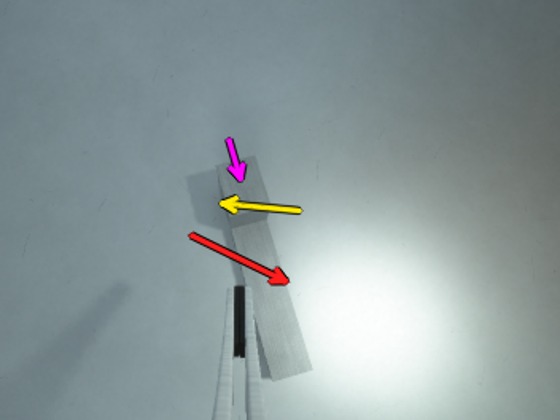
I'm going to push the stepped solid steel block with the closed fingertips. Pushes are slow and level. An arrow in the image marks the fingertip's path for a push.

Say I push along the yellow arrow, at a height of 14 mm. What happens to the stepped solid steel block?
It slides, and turns counterclockwise by about 25° (seen from above).
